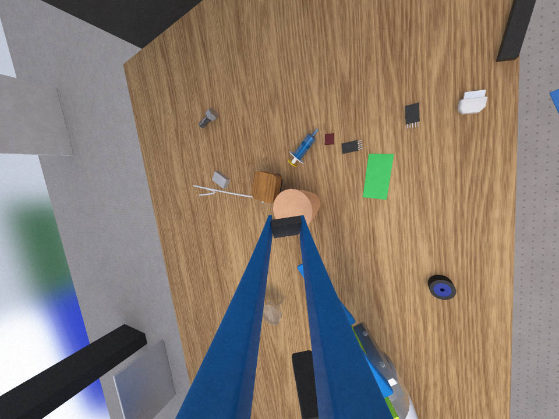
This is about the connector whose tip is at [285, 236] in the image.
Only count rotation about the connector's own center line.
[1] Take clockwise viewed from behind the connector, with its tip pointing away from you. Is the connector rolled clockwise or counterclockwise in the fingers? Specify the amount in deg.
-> 9 deg counterclockwise

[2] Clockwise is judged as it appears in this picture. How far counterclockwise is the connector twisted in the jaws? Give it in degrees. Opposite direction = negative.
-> +9

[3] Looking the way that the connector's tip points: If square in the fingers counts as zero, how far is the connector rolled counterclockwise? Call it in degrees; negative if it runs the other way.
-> +9
